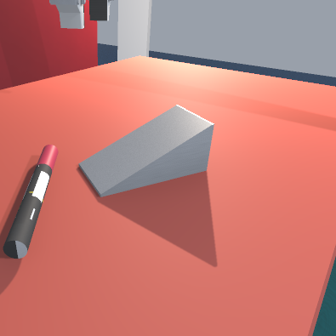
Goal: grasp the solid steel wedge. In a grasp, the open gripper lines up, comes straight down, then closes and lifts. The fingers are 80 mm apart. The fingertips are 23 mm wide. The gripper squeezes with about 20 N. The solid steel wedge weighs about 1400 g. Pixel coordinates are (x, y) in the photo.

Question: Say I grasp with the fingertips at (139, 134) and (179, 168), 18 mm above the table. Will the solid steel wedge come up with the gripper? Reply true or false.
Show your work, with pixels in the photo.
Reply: Way in: clear.
The fingers overlap it by 21 mm from their tips.
Width at the pads: 58 mm
Once gripped, the pads press on it head-on.
Weight: about 1400 g
Center of mass: (157, 150), 0 mm horizontally from the middle of where it's gripped
The pads can hold that.
Answer: true
